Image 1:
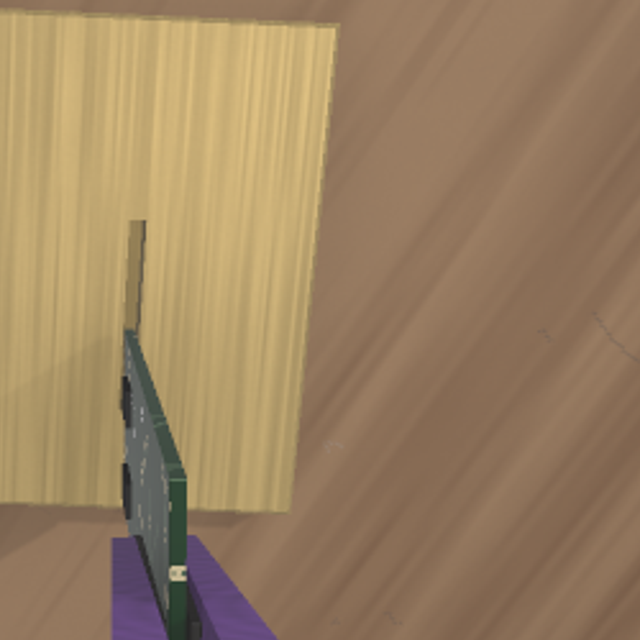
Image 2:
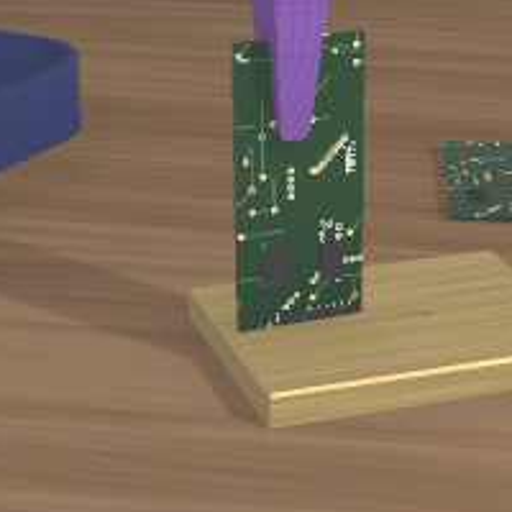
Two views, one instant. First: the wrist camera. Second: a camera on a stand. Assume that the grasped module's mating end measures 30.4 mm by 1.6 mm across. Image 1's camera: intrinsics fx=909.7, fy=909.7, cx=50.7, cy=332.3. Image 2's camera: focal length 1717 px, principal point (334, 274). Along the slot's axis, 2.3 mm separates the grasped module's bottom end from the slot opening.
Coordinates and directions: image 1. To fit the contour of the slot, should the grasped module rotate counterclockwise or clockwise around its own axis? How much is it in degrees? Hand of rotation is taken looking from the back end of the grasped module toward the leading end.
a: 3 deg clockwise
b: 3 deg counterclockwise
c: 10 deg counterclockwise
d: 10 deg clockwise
a

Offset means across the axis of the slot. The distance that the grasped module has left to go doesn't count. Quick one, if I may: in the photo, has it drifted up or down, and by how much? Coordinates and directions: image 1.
Down, 16.6 mm

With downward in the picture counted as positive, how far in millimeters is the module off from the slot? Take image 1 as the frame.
+16.6 mm

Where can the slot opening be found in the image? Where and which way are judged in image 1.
(132, 316)

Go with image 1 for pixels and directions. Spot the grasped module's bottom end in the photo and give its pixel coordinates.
(128, 418)

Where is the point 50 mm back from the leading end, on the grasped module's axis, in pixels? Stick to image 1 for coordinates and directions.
(159, 554)

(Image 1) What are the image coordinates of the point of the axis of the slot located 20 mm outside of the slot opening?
(145, 343)

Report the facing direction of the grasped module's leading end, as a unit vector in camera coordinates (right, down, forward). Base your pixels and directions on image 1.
[0.02, -0.21, 0.98]

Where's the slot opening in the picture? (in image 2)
(367, 320)

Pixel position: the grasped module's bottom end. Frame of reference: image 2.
(300, 321)

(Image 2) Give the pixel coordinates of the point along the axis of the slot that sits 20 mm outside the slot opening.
(369, 240)

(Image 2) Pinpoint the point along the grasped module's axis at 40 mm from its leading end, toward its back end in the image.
(299, 154)

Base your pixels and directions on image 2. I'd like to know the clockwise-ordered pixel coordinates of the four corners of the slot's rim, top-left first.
(301, 327), (427, 309), (431, 314), (305, 332)

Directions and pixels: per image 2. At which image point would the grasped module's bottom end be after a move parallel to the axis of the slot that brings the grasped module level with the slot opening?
(300, 330)

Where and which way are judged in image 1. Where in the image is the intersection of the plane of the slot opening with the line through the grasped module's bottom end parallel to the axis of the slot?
(127, 414)

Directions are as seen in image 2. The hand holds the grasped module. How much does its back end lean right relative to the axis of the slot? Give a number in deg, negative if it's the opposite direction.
-1
